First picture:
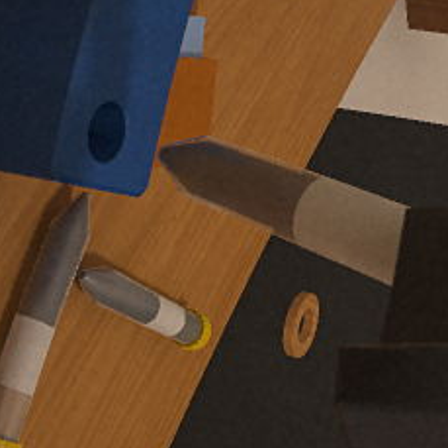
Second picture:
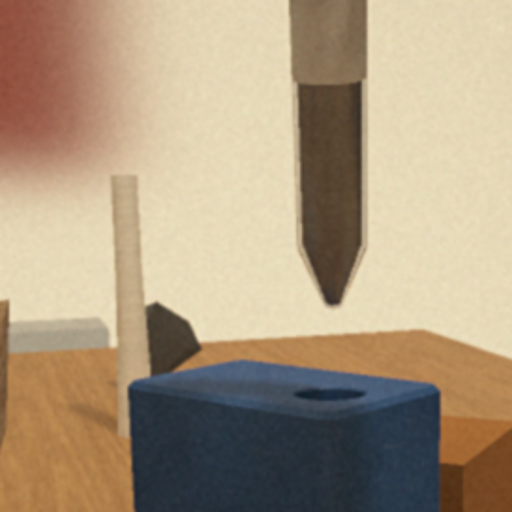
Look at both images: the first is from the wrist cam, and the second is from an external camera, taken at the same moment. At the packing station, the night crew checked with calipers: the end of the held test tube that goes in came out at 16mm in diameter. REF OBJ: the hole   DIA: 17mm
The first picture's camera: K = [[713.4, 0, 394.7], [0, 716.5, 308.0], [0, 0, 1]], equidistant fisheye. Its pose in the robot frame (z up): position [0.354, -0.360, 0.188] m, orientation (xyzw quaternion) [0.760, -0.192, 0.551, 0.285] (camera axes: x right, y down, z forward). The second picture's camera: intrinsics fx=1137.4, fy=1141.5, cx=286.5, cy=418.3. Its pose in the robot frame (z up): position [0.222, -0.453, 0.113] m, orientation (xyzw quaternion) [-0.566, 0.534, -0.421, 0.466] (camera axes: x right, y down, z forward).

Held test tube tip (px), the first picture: (162, 152)
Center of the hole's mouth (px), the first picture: (108, 132)
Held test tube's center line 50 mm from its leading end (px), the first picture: (311, 210)
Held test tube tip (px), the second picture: (333, 306)
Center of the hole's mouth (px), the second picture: (330, 393)
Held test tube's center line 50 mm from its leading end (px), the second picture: (329, 84)
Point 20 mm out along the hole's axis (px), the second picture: (329, 309)
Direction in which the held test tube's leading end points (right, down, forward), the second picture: [0.03, 0.89, 0.45]
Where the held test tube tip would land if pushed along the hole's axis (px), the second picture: (334, 396)
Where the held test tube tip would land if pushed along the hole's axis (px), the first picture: (99, 143)

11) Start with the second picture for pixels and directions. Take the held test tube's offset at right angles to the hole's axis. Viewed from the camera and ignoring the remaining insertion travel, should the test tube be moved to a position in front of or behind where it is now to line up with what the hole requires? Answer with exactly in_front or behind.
behind

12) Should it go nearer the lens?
No

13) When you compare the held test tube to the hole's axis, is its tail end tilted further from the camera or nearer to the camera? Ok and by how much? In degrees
Nearer, 15°

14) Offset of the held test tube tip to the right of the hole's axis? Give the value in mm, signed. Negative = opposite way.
1.0

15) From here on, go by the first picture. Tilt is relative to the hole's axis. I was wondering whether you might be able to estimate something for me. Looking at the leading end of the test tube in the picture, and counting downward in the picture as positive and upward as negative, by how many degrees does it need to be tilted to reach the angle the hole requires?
+8°

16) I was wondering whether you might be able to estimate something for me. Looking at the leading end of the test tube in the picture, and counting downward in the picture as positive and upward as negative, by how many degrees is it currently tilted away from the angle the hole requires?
-8°

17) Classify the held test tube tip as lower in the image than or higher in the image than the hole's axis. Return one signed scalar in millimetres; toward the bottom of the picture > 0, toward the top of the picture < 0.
3.3
